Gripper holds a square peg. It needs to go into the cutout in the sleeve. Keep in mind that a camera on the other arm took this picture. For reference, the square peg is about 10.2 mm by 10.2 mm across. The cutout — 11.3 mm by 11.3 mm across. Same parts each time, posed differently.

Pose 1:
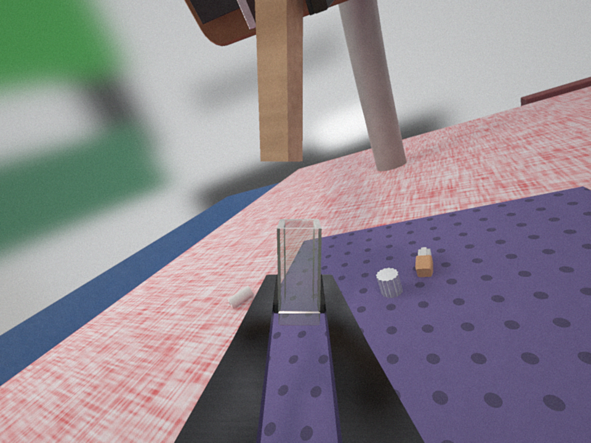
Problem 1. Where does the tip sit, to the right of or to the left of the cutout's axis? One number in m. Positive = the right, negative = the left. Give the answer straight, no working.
-0.006
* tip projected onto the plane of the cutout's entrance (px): [283, 228]

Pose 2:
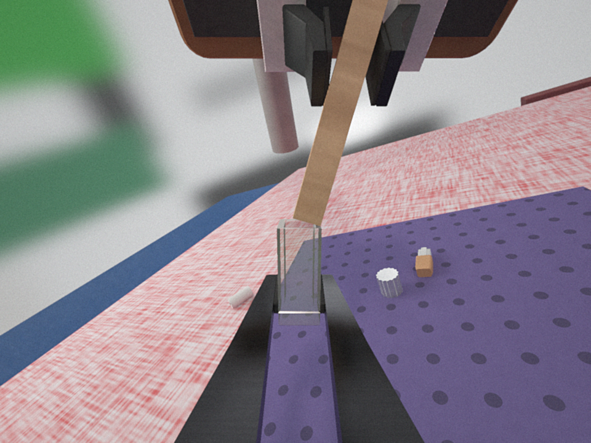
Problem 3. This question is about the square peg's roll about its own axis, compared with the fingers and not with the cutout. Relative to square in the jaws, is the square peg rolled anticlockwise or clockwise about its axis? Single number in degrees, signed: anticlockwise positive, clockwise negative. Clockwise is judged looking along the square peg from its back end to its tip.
0.5
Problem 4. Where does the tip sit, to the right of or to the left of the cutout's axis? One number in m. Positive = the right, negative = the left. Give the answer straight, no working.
0.003
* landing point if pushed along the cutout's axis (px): [306, 224]

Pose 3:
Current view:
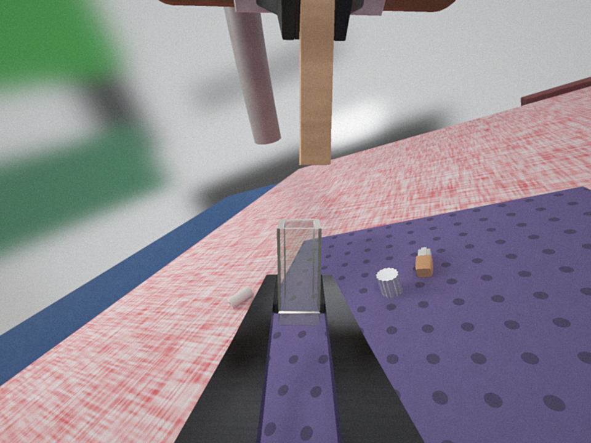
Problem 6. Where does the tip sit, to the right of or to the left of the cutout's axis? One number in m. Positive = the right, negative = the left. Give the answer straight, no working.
0.005
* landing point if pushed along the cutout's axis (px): [313, 223]

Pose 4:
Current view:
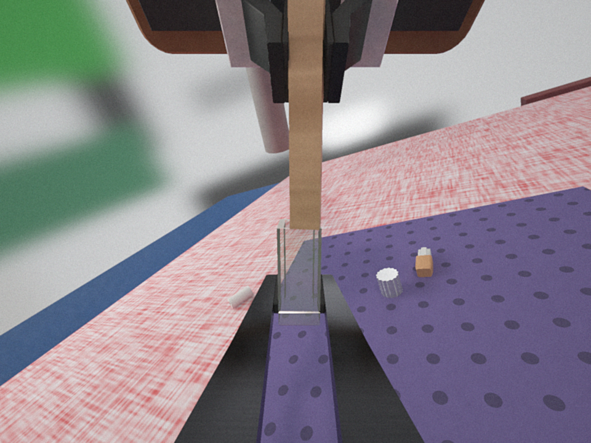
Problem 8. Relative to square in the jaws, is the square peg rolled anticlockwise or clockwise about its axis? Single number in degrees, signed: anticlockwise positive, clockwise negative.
-7.6
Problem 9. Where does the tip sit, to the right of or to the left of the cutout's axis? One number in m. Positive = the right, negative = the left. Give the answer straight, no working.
0.003
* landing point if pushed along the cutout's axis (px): [306, 226]

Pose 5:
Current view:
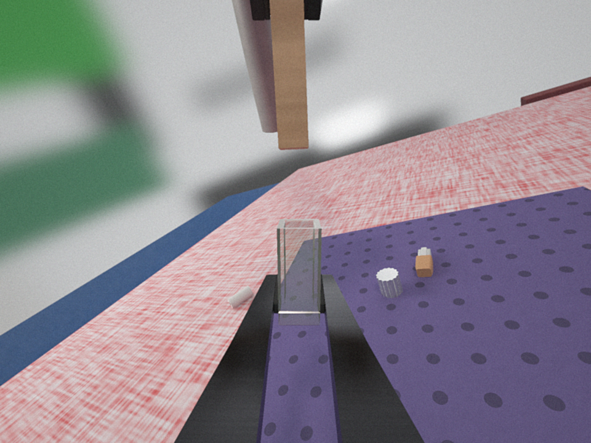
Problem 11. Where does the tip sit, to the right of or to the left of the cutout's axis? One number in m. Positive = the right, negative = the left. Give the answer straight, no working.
-0.002
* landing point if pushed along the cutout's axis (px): [294, 223]

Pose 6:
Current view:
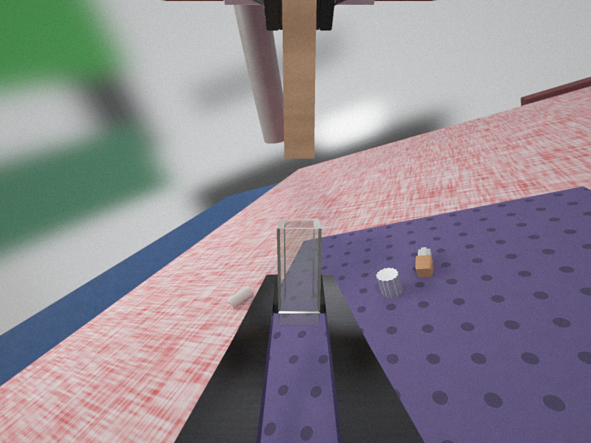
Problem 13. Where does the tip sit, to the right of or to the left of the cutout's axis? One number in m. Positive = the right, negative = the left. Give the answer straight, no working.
0.000
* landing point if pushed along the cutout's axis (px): [299, 223]

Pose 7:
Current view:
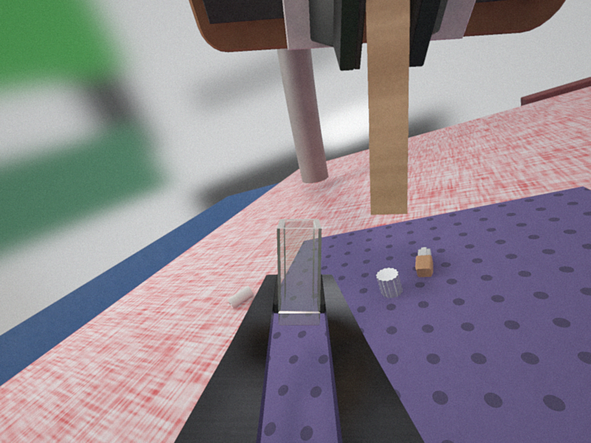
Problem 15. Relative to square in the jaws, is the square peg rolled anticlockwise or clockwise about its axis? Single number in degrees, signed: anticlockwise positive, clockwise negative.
-8.1
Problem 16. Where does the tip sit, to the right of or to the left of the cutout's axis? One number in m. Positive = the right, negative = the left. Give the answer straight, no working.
0.030
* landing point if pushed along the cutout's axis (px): [385, 235]

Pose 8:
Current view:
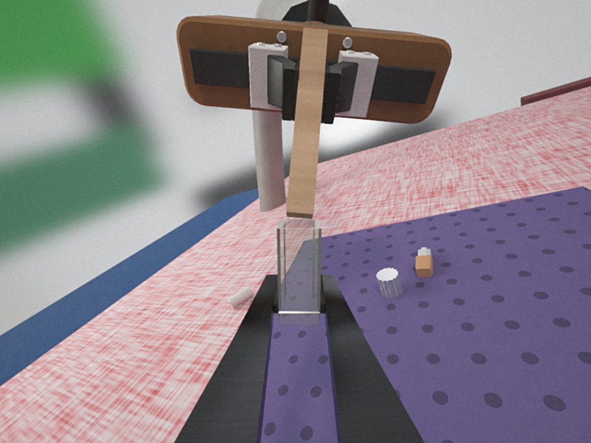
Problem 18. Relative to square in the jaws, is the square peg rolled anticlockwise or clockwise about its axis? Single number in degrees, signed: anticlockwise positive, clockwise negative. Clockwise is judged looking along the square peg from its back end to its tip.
0.0
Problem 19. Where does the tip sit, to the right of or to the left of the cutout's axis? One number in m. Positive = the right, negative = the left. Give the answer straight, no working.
0.000
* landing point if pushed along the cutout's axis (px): [299, 222]
